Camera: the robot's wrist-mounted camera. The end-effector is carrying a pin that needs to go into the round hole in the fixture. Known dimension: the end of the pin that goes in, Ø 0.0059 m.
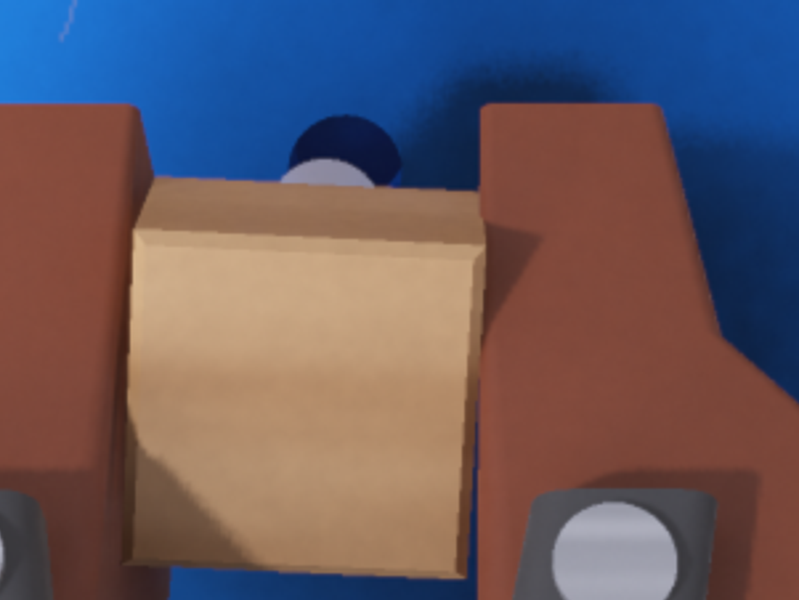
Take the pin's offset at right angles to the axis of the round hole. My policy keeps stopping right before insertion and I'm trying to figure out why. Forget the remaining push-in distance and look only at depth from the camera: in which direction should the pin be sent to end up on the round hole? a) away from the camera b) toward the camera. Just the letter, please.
b
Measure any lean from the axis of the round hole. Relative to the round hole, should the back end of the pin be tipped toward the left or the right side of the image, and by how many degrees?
Toward the left side, 1.8 degrees
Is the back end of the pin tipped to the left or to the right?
right
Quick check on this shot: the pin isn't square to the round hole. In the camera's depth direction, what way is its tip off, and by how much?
Away from the camera, 1.7°
